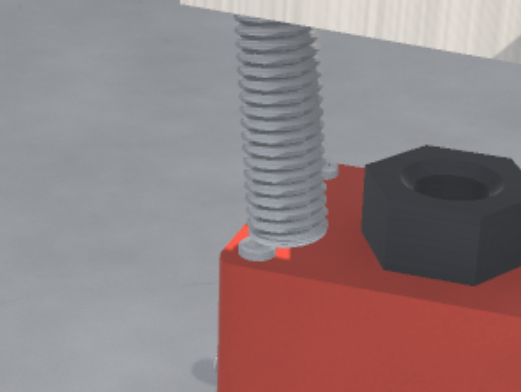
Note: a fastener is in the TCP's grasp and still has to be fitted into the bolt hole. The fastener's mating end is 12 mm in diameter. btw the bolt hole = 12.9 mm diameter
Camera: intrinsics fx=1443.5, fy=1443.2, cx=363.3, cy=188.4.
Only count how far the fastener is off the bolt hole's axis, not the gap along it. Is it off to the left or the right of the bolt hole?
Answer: left
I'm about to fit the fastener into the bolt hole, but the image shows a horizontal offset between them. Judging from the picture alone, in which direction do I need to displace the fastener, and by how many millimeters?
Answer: Right, 25 mm.
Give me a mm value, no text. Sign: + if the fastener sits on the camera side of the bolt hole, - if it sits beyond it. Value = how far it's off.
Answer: 25
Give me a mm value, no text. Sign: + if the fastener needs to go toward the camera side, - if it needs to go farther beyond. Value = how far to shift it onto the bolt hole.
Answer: -25
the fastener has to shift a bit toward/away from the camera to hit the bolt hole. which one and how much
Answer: away, 25 mm
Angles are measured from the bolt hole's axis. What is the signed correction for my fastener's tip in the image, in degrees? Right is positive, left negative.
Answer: -5°
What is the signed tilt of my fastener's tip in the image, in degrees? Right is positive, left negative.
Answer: 5°
